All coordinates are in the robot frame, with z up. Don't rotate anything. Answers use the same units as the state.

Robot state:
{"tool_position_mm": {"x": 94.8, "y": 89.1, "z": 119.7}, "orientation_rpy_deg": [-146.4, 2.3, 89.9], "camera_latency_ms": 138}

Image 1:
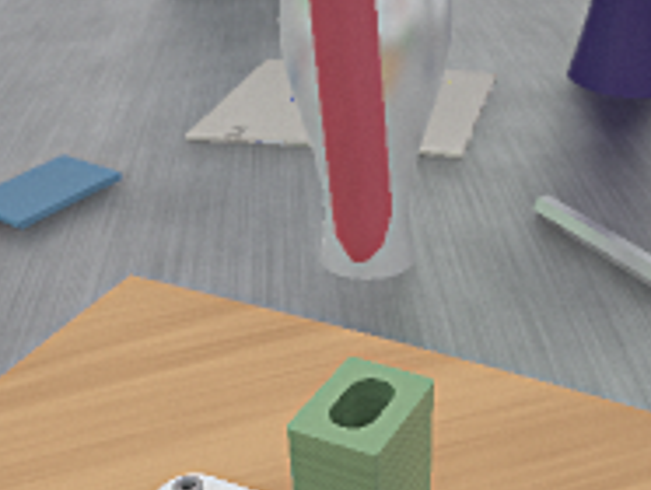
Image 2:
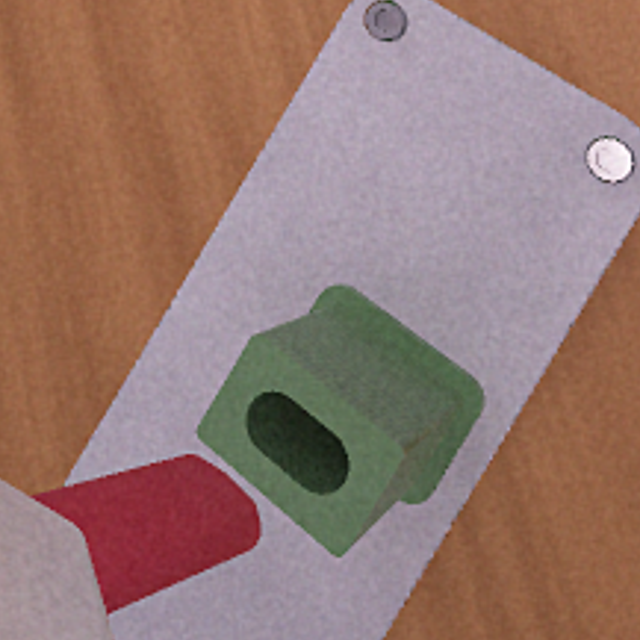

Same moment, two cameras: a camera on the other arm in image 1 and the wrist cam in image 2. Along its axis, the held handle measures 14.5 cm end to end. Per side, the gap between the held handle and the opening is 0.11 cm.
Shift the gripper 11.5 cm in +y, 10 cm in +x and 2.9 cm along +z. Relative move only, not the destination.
{"x": 100.0, "y": 115.0, "z": 29.0}
